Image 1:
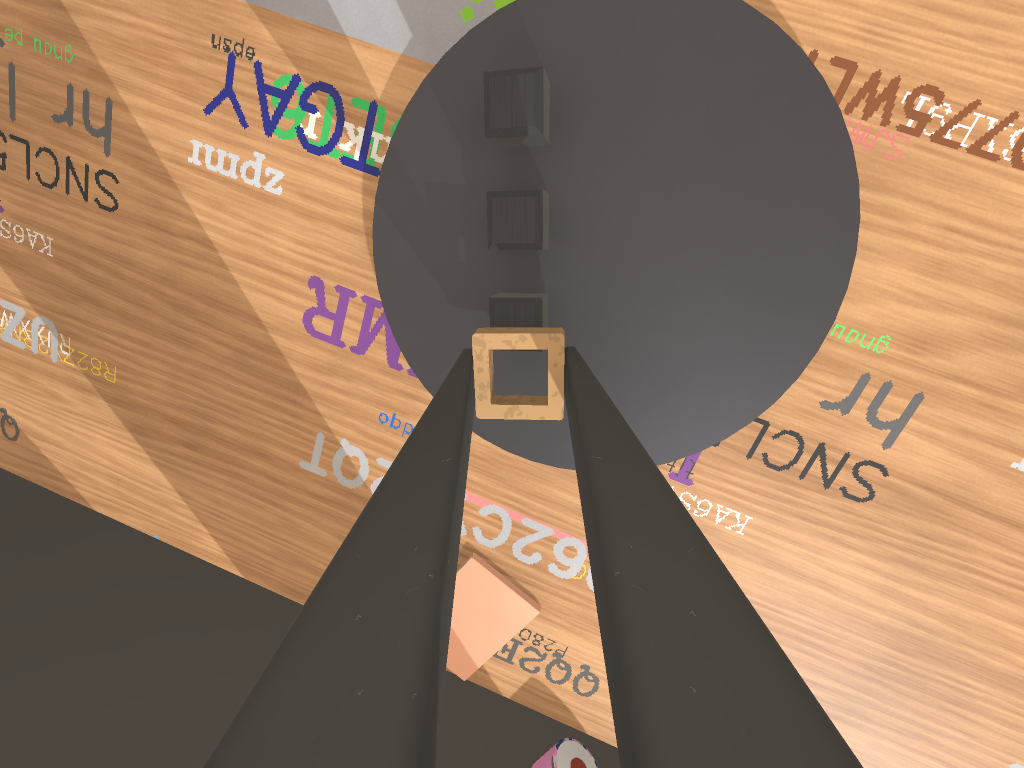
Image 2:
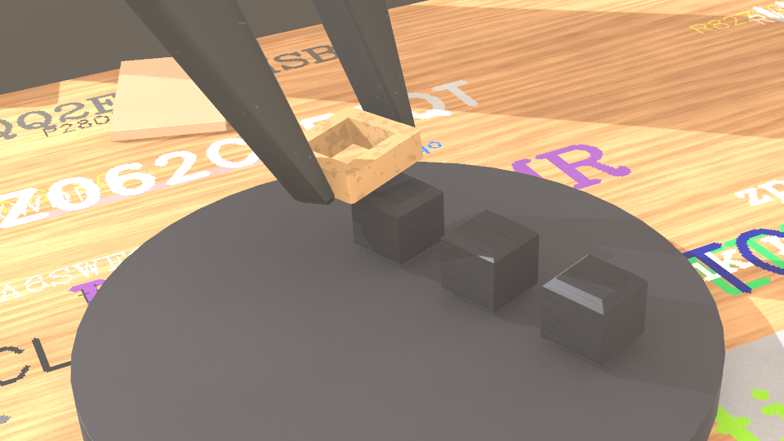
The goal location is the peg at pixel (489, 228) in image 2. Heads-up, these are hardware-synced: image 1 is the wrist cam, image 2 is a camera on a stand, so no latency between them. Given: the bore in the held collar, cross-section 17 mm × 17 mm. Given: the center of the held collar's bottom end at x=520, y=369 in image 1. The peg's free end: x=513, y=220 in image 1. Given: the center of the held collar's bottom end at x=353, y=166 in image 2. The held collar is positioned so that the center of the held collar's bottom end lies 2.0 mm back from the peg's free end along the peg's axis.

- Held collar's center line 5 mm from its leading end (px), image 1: x=519, y=374
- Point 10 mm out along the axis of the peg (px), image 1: x=506, y=218
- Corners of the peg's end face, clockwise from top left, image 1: x=491, y=197, x=534, y=196, x=534, y=242, x=492, y=243
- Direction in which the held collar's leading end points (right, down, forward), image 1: [0.10, -0.33, 0.94]
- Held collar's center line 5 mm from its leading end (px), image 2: x=349, y=149
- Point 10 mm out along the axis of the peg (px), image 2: x=489, y=191
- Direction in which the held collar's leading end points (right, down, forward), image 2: [0.15, 0.83, 0.54]
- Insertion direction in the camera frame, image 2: [0.04, 0.85, 0.52]
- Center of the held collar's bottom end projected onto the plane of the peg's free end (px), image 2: x=353, y=173
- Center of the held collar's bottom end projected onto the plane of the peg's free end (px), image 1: x=522, y=368
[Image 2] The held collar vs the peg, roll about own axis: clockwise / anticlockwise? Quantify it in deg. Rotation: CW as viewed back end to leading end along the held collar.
0°
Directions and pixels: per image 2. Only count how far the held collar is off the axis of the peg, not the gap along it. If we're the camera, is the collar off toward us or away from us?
away from us
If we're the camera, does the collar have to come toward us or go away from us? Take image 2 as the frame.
toward us
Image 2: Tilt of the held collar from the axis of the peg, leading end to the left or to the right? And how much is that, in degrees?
6° right
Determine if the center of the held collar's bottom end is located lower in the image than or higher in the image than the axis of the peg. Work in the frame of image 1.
Lower
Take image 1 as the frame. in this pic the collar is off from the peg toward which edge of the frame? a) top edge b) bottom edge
b
